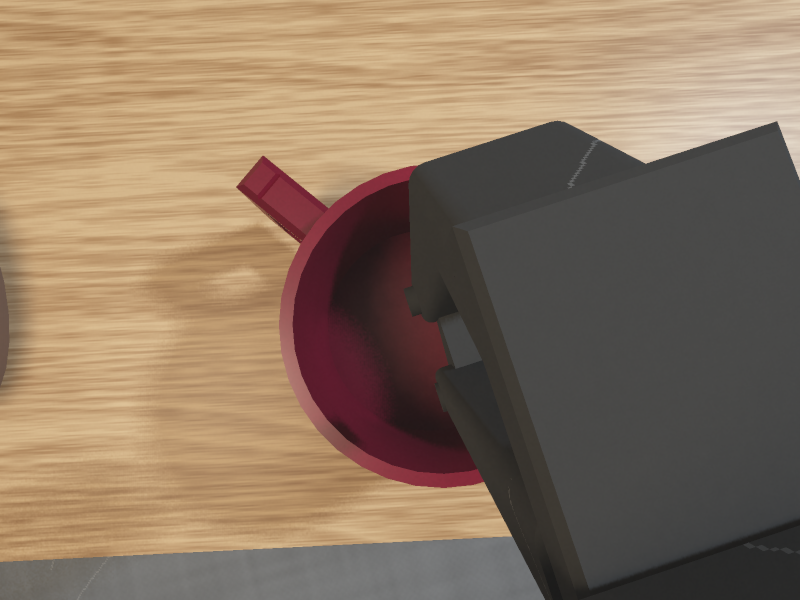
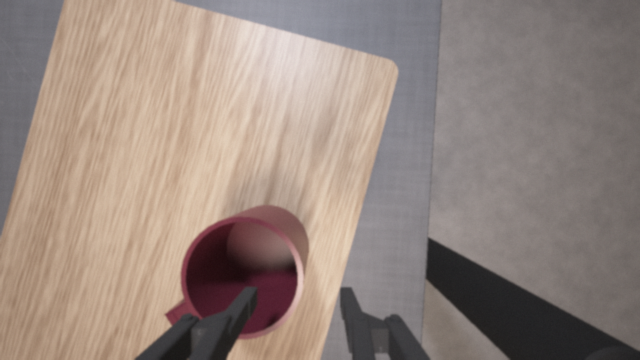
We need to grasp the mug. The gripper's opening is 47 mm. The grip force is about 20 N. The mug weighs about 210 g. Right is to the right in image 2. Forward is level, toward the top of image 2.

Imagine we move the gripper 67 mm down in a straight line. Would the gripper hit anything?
No.
